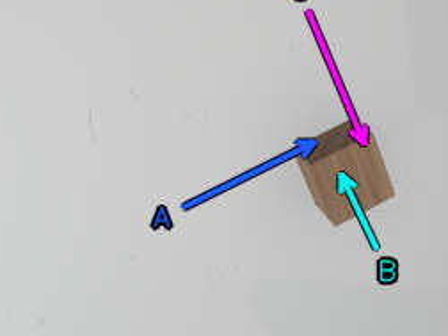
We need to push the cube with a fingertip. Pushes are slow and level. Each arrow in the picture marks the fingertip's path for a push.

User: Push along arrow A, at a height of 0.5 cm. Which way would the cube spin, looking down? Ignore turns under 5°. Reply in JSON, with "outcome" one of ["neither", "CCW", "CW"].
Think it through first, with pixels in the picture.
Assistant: The push goes from (184, 206) to (313, 142).
In the picture, it goes mostly right.
The center of mass is at (342, 171). Projected to the push's height, it's at (335, 165).
The push's line passes above the center of mass.
Pushing right, above the center of mass, turns it clockwise.
Answer: {"outcome": "CW"}
